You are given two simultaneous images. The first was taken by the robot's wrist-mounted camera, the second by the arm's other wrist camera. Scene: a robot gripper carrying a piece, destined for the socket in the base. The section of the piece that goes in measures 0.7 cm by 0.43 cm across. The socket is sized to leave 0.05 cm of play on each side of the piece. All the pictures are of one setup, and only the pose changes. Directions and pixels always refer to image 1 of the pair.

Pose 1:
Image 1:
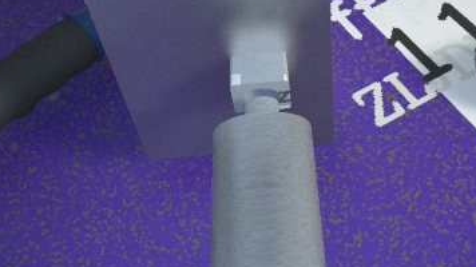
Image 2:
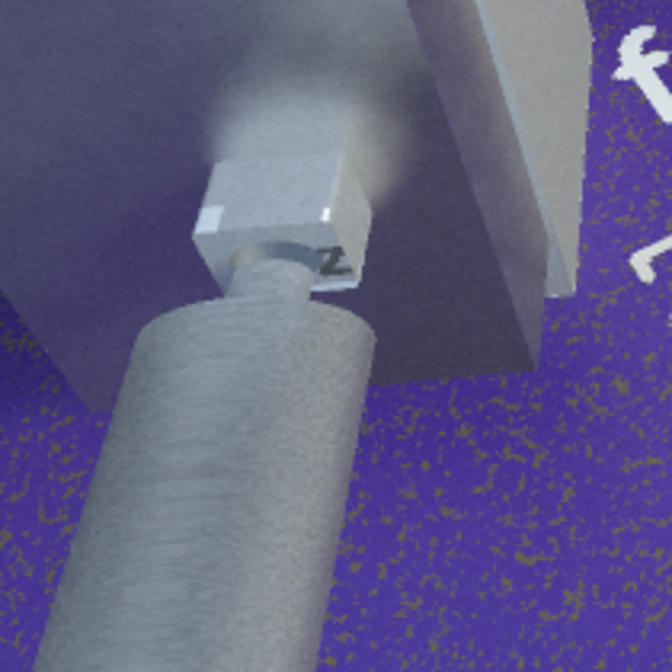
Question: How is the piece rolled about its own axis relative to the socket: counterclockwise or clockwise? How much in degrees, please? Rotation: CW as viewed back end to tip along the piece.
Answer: 0.0 degrees

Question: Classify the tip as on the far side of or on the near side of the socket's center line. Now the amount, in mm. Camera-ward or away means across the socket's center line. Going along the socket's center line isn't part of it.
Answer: 0.0 mm

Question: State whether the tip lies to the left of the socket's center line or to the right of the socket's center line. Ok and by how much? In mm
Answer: 0.0 mm
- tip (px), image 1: (261, 102)
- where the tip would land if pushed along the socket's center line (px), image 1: (261, 96)
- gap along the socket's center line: 1.5 mm

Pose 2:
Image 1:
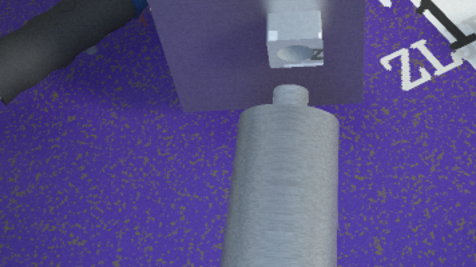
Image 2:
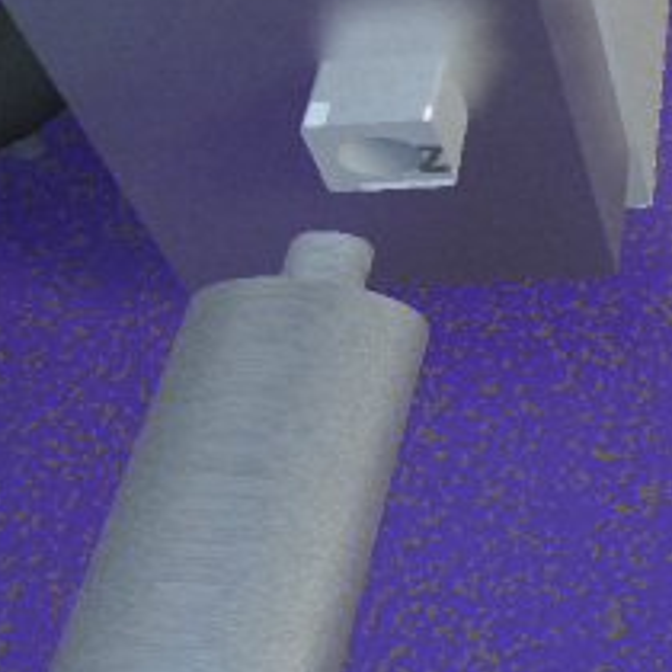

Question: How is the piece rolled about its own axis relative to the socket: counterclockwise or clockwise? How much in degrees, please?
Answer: clockwise, 4.6 degrees

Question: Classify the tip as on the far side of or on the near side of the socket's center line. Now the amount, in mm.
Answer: near side, 2.3 mm

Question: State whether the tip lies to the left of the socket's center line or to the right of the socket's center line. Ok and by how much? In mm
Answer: left, 1.1 mm
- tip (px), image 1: (291, 90)
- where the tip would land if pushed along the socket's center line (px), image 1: (290, 46)
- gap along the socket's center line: 11.6 mm
